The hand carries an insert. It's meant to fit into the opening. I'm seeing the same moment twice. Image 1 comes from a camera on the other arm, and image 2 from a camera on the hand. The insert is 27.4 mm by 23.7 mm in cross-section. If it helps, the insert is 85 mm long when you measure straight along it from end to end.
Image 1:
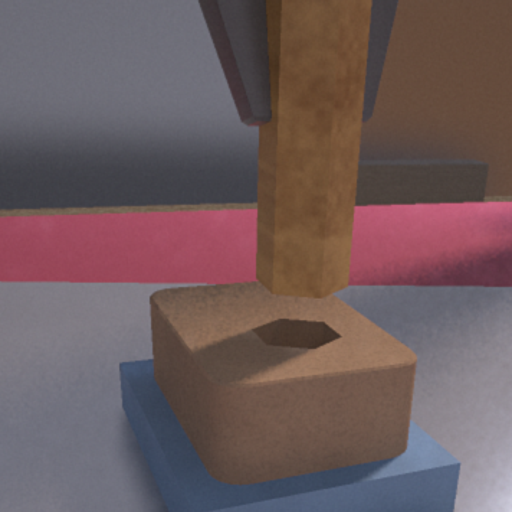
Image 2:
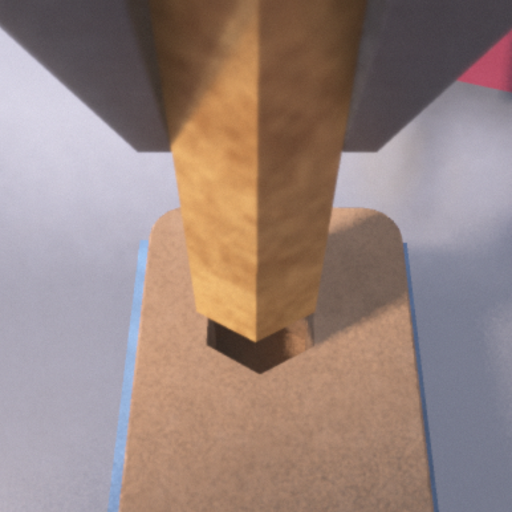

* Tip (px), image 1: (301, 282)
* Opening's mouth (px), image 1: (296, 333)
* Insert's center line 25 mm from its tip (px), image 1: (306, 196)
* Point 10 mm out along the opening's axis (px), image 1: (297, 301)
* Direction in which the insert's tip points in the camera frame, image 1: [-0.06, 0.87, 0.49]
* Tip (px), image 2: (255, 283)
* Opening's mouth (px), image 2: (260, 317)
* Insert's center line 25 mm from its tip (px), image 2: (256, 203)
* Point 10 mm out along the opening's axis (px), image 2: (260, 296)
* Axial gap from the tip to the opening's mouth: 15.6 mm
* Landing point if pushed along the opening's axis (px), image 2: (256, 317)
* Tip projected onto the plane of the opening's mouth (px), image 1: (299, 332)
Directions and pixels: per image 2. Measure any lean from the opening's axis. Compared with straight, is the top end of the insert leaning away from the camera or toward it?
Away
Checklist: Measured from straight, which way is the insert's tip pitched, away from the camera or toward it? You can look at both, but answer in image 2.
The tip is pitched 3° toward the camera.
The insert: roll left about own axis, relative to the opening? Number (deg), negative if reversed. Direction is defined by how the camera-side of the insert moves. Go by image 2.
-1
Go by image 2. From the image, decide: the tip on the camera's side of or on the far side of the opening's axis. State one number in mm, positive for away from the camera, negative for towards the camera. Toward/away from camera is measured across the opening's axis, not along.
+0.1
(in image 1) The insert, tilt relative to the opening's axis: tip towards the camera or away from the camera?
Away
